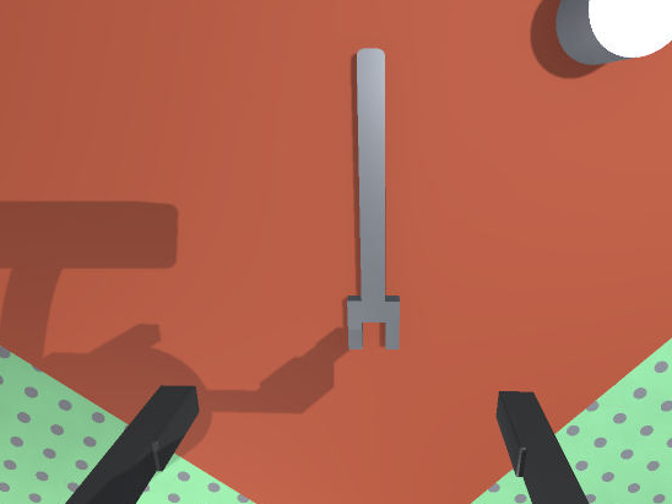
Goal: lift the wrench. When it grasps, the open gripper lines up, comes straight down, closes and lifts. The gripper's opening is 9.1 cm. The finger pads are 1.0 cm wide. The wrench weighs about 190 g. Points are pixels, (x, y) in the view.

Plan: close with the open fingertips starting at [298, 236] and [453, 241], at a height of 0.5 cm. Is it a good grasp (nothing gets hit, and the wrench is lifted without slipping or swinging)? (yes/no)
yes
